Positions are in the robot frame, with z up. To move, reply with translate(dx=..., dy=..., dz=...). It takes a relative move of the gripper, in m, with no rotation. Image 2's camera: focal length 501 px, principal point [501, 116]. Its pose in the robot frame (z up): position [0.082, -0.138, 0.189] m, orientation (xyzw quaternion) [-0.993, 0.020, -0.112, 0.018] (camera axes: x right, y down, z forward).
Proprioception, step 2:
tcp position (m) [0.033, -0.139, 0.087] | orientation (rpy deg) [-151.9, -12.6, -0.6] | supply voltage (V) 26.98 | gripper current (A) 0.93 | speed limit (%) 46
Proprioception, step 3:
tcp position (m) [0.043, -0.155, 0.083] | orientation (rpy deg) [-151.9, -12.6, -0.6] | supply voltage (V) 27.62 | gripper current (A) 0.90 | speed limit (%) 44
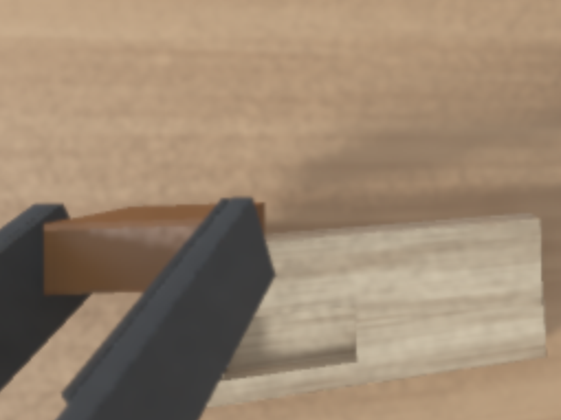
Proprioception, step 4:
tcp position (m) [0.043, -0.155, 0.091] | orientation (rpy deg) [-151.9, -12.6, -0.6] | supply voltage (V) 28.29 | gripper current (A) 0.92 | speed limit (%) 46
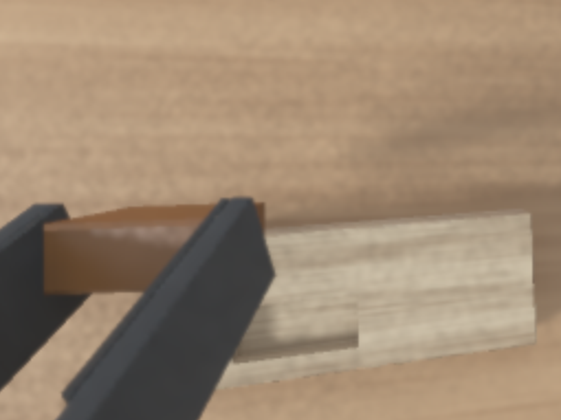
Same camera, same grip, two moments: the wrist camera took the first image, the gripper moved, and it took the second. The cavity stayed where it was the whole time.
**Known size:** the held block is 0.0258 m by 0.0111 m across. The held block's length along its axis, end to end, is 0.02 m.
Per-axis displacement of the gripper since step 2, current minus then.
[0.010, -0.016, 0.004]

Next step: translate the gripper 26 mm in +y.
translate(dx=0.000, dy=0.026, dz=0.000)
